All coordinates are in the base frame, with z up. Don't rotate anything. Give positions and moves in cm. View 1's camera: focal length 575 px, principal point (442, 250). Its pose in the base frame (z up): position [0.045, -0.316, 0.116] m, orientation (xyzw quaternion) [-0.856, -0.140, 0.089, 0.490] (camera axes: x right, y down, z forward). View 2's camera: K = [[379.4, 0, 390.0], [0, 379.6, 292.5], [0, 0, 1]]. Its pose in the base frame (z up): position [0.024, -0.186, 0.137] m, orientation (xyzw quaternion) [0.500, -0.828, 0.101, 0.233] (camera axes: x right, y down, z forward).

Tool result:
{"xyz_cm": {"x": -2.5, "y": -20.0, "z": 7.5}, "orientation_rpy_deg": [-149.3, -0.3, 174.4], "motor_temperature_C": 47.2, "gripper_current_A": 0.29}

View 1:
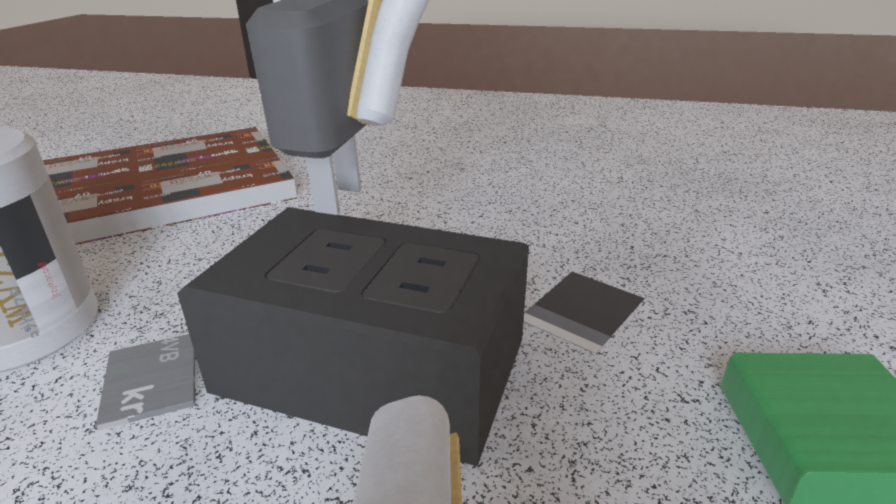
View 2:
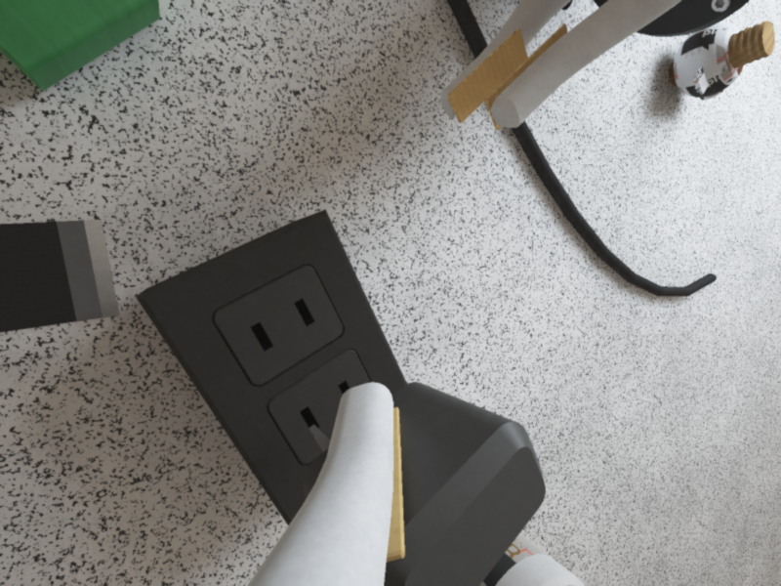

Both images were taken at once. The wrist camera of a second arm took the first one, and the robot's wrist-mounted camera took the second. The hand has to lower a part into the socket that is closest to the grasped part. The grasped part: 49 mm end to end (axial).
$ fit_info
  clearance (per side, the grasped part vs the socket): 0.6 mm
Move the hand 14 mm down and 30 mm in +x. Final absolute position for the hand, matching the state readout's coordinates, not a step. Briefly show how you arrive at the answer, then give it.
Now at {"x": -2.5, "y": -20.0, "z": 7.5}
Move by {"x": 3.0, "y": 0.0, "z": -1.4}
x: -2.5 + 3.0 = 0.5
y: -20.0 + 0.0 = -20.0
z: 7.5 - 1.4 = 6.1
Answer: {"x": 0.5, "y": -20.0, "z": 6.1}

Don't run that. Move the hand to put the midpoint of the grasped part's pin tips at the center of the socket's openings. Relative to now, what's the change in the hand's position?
{"x": -0.4, "y": -0.2, "z": -1.7}
